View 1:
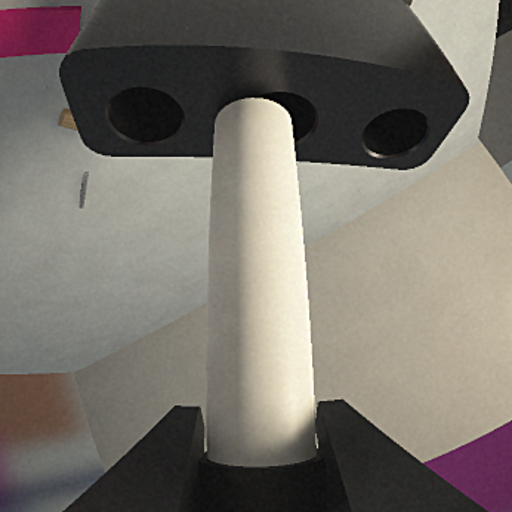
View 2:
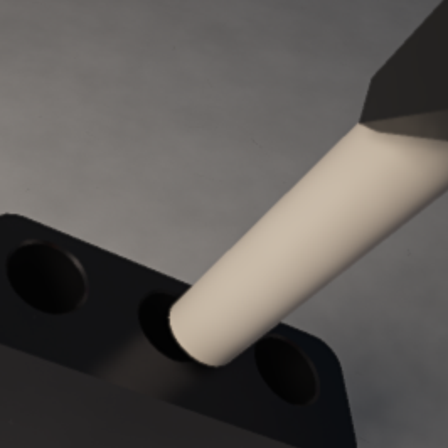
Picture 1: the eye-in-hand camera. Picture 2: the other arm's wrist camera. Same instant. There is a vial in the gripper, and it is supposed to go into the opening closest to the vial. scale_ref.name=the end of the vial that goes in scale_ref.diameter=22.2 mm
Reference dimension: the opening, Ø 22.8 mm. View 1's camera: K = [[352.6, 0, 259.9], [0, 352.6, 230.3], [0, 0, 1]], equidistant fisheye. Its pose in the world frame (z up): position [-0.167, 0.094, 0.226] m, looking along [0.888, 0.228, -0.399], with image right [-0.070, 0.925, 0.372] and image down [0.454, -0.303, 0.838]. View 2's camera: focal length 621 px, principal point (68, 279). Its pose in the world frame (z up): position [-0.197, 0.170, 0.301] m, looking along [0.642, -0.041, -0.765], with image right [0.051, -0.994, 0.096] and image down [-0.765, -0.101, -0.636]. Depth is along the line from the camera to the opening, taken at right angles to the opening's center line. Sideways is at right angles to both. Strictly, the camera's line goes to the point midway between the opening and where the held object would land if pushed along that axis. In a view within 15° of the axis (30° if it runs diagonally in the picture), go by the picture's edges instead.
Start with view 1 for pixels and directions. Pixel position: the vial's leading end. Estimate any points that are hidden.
(253, 123)

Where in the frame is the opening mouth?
(277, 122)

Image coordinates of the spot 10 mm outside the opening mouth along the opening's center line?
(280, 147)

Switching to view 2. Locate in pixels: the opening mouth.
(174, 325)

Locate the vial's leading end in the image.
(200, 333)

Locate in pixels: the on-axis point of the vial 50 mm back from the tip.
(327, 221)

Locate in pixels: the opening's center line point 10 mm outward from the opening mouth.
(194, 306)

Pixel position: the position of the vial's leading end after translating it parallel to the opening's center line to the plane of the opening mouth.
(197, 336)

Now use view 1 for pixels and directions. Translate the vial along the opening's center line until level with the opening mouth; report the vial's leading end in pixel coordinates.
(253, 119)

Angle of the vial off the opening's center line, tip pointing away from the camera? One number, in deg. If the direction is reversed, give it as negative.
-2

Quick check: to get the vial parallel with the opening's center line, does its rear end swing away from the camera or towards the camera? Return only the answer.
Towards

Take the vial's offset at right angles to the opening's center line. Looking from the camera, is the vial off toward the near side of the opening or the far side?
Near side

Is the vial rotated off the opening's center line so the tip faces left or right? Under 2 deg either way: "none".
none

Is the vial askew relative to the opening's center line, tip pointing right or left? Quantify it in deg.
Right, 1 deg

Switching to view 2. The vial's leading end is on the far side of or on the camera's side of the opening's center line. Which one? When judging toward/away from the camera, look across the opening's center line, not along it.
Far side

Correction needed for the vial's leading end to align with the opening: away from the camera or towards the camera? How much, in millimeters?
Towards, 4 mm
